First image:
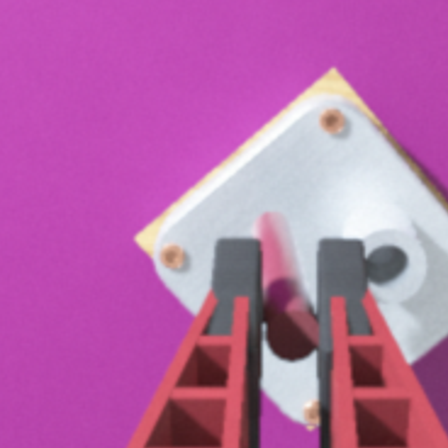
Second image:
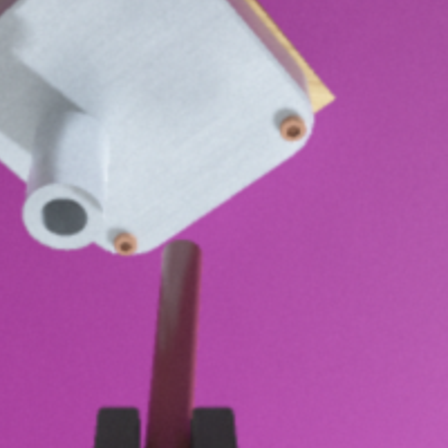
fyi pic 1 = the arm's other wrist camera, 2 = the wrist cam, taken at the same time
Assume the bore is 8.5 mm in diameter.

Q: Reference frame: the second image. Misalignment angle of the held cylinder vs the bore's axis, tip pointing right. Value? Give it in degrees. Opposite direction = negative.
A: 3.5
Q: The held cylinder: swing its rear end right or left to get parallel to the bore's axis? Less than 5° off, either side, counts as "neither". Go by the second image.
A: neither
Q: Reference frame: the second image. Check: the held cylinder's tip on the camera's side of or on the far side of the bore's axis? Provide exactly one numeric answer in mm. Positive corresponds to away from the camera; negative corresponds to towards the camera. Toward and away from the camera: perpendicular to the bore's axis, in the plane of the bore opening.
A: 5.8
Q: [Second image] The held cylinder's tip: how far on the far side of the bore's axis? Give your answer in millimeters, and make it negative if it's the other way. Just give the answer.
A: 5.8
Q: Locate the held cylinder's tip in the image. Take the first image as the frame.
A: [272, 231]
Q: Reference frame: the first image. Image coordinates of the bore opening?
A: [387, 266]
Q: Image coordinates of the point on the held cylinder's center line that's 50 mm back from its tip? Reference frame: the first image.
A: [289, 317]
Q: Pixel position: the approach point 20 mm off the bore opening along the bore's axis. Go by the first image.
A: [397, 299]
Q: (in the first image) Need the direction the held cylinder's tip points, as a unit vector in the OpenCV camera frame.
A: [-0.06, -0.26, 0.96]
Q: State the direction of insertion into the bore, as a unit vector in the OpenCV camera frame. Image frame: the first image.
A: [0.00, -0.26, 0.97]
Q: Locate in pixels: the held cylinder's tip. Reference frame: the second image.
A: [182, 255]
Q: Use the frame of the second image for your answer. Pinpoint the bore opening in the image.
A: [64, 217]
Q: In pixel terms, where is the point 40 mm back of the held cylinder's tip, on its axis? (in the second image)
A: [169, 421]
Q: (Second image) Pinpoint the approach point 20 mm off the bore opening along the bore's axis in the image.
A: [56, 293]
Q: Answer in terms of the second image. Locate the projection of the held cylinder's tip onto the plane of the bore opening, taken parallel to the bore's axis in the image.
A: [182, 249]
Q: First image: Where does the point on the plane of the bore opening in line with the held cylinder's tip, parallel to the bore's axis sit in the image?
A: [272, 228]
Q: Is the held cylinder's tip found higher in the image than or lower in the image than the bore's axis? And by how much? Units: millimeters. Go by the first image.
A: higher, 7.1 mm
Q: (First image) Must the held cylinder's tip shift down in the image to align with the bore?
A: yes
